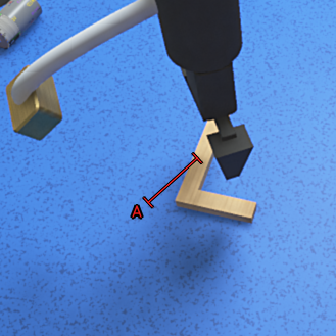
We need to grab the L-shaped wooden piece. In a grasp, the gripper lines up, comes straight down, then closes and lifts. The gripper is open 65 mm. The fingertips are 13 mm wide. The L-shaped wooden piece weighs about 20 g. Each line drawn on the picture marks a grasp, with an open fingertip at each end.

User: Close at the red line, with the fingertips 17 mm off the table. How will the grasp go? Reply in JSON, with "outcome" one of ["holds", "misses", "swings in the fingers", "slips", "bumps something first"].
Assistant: {"outcome": "misses"}
